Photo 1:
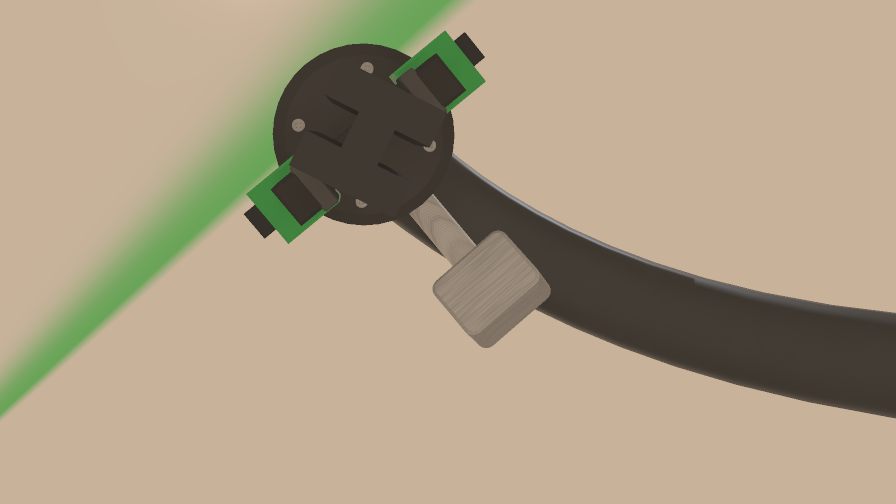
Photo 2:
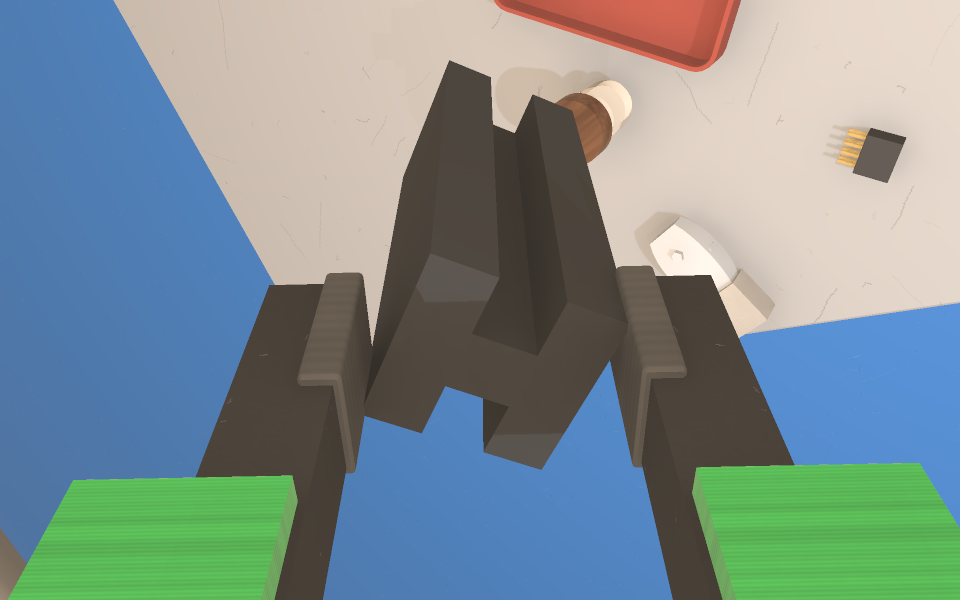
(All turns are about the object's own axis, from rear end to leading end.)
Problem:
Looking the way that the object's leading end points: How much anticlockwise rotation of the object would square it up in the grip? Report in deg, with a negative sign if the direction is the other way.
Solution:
24

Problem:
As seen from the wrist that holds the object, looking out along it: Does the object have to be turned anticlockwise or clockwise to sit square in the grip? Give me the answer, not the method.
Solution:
anticlockwise
